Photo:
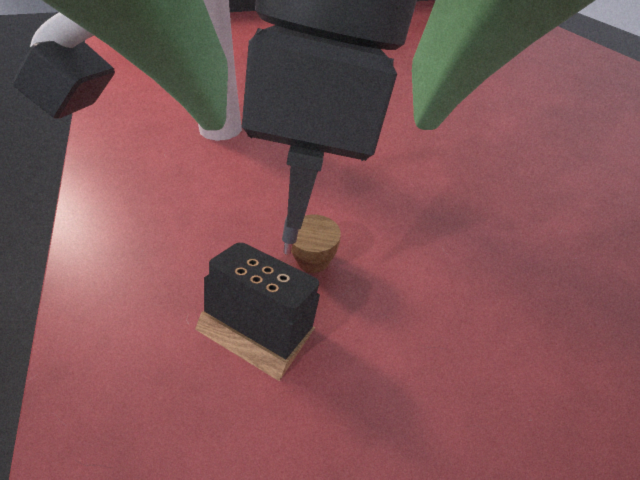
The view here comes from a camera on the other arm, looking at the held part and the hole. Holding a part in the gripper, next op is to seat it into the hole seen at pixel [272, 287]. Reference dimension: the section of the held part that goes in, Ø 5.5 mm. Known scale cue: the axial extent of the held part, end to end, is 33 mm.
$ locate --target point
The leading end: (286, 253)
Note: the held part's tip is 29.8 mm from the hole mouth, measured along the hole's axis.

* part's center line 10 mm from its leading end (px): (288, 241)
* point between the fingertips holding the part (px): (294, 221)
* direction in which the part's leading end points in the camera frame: [-0.19, 0.82, 0.53]
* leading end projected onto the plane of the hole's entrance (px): (281, 286)
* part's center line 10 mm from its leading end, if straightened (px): (288, 241)
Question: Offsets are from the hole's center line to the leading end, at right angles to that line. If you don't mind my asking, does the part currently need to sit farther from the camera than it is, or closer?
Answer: closer
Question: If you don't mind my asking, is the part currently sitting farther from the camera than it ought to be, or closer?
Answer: farther
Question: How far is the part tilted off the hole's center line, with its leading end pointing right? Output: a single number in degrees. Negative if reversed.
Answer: -1
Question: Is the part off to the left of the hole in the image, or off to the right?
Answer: It's off to the right.
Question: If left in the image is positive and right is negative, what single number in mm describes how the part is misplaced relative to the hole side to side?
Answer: -6.6 mm
